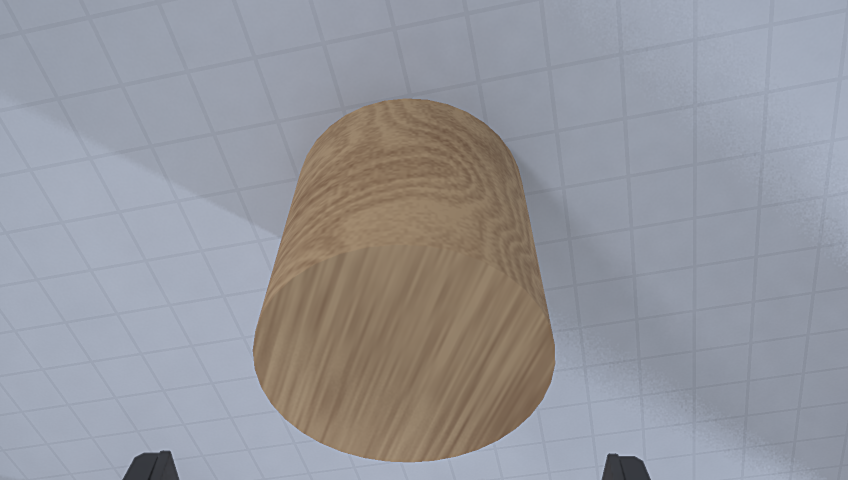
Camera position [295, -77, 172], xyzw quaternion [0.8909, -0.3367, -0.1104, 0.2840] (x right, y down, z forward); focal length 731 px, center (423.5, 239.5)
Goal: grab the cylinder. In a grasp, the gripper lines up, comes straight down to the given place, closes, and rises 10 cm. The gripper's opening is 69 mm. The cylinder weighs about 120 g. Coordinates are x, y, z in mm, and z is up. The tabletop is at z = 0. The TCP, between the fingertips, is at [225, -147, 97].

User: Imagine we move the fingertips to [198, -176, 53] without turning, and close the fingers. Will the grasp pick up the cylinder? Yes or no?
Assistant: No

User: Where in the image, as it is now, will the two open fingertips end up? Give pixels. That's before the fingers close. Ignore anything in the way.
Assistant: [254, 419] and [538, 421]

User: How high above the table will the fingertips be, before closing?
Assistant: 53 mm
